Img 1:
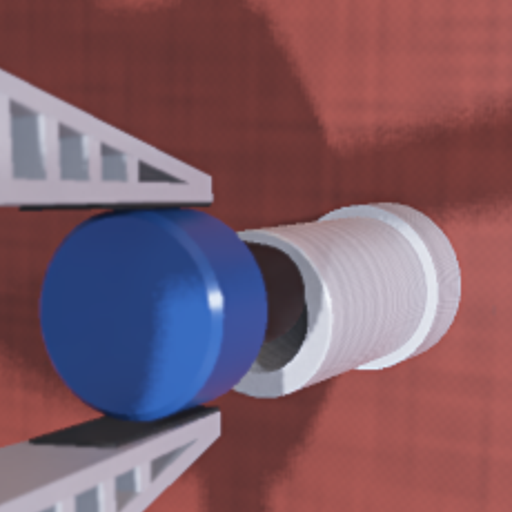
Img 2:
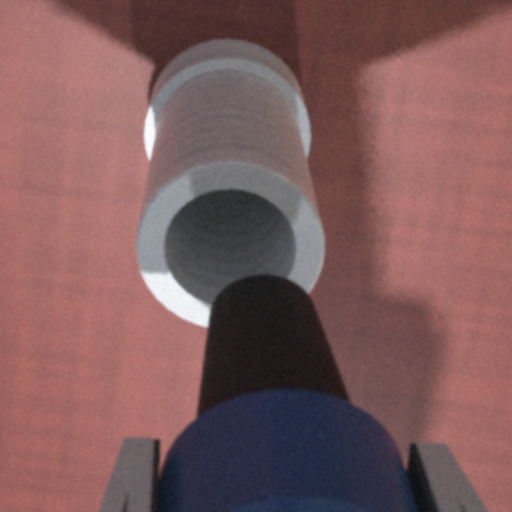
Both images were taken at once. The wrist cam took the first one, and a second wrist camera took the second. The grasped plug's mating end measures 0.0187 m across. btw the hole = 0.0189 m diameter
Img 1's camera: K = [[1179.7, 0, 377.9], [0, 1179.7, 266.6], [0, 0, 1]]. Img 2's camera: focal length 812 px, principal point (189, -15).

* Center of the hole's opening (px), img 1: (256, 314)
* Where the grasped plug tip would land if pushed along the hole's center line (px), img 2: (259, 285)
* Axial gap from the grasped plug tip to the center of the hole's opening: 7 mm
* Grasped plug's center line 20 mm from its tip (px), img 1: (195, 303)
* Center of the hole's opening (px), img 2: (229, 249)
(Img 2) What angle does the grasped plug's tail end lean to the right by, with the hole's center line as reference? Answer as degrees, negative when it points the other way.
1.7
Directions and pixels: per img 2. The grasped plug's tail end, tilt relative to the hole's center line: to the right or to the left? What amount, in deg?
Right, 1.7°
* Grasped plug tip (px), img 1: (261, 292)
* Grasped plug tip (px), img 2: (262, 318)
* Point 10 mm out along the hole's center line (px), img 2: (230, 292)
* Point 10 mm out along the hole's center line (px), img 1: (221, 323)
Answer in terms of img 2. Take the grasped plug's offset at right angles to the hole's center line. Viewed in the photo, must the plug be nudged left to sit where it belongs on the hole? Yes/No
Yes
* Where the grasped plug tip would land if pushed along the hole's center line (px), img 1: (285, 286)
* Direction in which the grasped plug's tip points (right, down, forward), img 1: [0.35, -0.06, 0.93]
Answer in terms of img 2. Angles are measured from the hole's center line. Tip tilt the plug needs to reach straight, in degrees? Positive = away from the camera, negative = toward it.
+5.2°
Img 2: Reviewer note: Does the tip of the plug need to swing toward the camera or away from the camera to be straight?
The tip needs to swing 5.2° away from the camera.
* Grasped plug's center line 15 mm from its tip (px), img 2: (273, 410)
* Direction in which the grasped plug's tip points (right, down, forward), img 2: [0.00, -0.33, 0.94]
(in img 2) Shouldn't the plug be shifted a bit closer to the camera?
Yes
